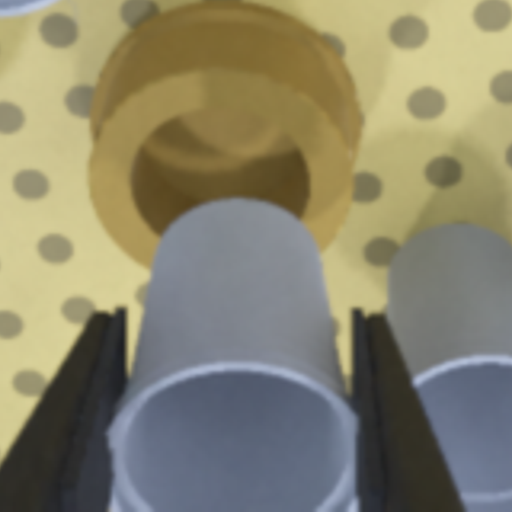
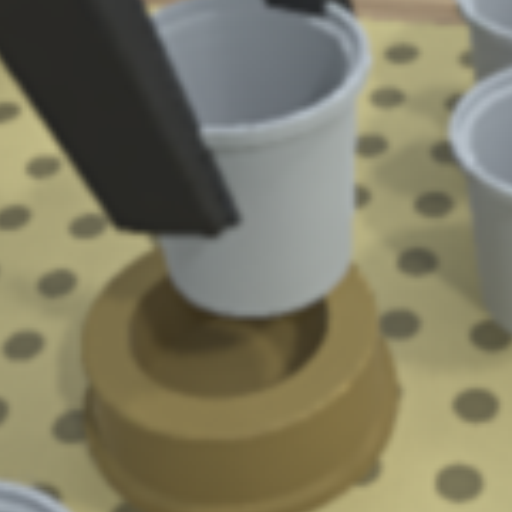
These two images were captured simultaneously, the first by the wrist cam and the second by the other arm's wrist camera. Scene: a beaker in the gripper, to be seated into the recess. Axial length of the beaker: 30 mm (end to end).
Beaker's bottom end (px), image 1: (237, 268)
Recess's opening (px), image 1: (220, 184)
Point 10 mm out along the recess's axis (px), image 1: (215, 232)
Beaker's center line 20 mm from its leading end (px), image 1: (236, 390)
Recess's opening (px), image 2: (228, 322)
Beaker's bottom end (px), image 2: (259, 253)
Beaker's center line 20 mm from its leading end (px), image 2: (245, 128)
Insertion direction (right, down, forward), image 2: [0.10, 0.78, 0.62]
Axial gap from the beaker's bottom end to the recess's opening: 11.7 mm
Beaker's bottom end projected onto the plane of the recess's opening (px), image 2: (269, 317)
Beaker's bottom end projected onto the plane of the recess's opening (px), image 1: (240, 210)
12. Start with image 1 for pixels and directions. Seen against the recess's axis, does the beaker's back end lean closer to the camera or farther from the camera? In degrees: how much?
0 degrees
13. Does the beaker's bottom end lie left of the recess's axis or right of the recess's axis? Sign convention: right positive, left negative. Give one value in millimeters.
3.4
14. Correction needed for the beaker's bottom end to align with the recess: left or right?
Left
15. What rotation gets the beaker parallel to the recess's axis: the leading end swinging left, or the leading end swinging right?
Right
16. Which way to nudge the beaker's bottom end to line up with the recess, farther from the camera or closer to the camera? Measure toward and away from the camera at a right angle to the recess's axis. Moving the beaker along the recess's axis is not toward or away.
Closer
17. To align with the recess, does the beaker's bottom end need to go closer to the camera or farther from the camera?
Closer
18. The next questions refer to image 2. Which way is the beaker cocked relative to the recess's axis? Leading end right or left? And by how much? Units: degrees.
1 degree left
